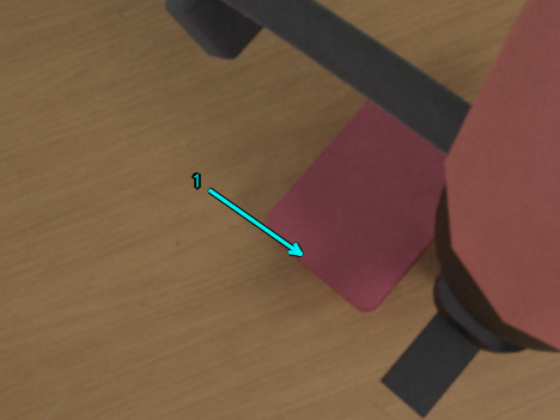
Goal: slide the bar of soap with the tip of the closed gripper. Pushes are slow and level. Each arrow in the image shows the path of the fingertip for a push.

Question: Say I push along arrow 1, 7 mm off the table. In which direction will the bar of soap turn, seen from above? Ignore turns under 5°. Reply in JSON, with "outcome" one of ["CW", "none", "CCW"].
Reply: {"outcome": "CCW"}
